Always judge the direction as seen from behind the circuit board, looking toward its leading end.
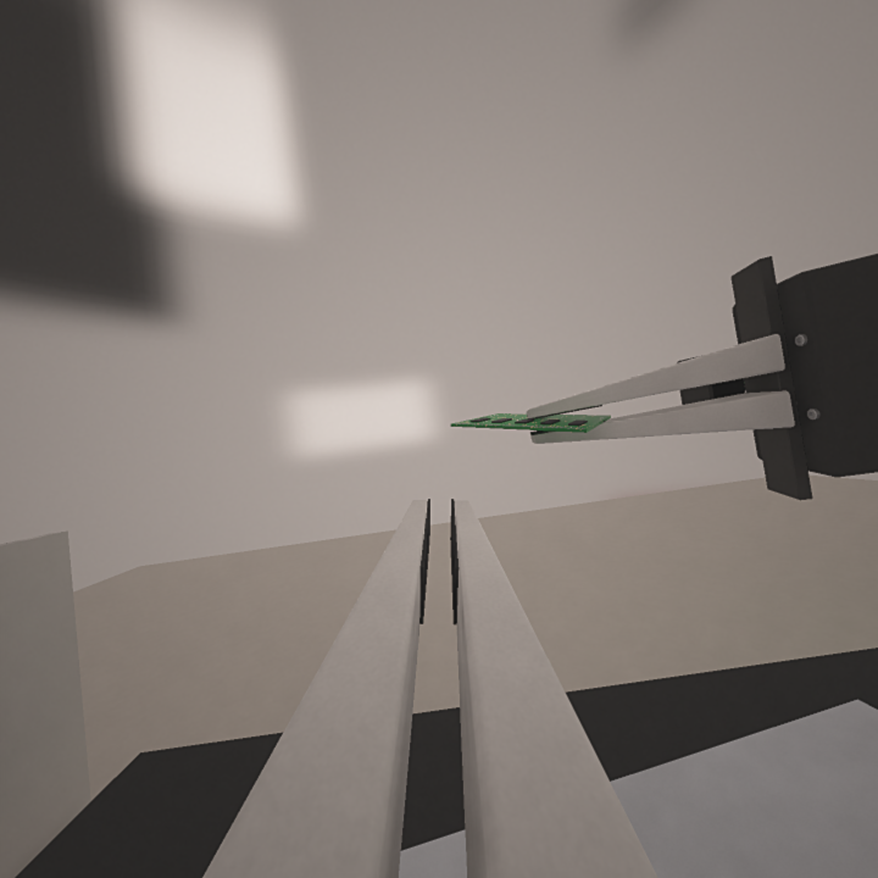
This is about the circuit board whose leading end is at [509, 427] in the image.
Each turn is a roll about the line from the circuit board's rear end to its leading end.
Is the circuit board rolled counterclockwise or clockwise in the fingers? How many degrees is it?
Counterclockwise, 11°
